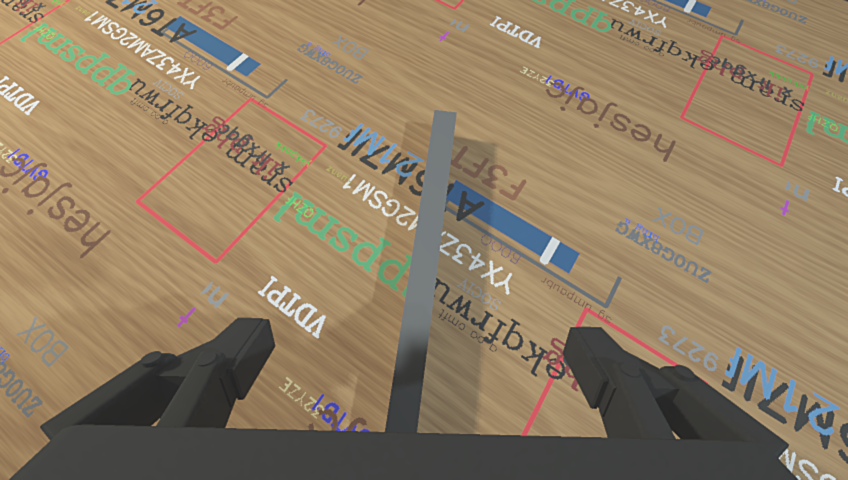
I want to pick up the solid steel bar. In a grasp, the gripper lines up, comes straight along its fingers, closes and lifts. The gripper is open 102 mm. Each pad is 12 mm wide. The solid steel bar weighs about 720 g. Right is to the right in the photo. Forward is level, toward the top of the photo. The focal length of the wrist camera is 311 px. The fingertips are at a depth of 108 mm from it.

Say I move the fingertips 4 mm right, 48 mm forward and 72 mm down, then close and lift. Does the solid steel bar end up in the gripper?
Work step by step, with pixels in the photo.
Open fingertips: (343, 257) and (508, 262)
Their height above the table: 21 mm
Way in: clear.
The fingers overlap it by 13 mm from their tips.
Width at the pads: 18 mm
Once gripped, the pads press on it about 5° from head-on.
Weight: about 720 g
Center of mass: (425, 260)
The pads can hold that.
Answer: Yes.
